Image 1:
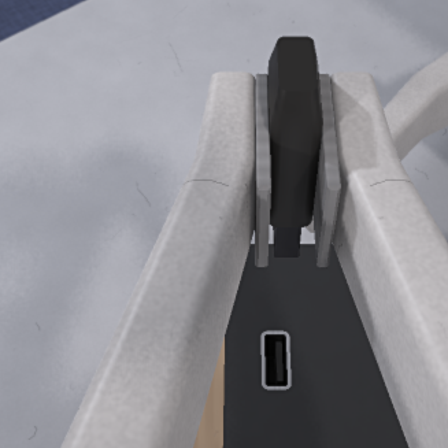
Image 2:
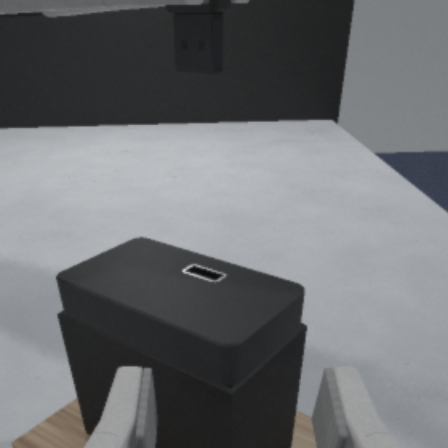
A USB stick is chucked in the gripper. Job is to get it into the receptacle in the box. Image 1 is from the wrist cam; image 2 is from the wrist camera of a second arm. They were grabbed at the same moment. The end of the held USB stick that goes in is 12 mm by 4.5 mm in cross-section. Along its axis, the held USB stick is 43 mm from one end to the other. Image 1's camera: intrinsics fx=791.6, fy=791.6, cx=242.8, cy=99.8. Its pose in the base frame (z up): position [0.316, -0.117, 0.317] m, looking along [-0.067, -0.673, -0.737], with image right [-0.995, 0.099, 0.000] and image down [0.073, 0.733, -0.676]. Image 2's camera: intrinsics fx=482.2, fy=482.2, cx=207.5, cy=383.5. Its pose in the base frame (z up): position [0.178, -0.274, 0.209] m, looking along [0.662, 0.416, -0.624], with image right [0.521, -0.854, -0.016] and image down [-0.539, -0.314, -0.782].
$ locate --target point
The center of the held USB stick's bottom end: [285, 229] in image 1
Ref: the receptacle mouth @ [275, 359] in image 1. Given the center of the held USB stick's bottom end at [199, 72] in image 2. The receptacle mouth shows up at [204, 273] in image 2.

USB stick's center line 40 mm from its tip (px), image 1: [295, 77]
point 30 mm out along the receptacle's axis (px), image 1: [280, 296]
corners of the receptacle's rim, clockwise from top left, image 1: [264, 334], [285, 334], [288, 386], [265, 386]
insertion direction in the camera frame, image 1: [0.00, 0.68, 0.74]
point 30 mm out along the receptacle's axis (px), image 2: [202, 175]
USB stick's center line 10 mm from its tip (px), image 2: [198, 22]
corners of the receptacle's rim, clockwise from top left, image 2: [183, 271], [193, 265], [224, 275], [215, 281]
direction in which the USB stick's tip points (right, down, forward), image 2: [0.02, 0.78, 0.62]
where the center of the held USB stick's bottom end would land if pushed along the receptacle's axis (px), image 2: [203, 273]
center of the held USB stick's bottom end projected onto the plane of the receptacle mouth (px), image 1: [276, 360]
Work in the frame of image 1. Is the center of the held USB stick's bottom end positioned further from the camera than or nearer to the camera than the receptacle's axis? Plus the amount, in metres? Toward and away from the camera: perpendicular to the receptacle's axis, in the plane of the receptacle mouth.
nearer, 0.0001 m
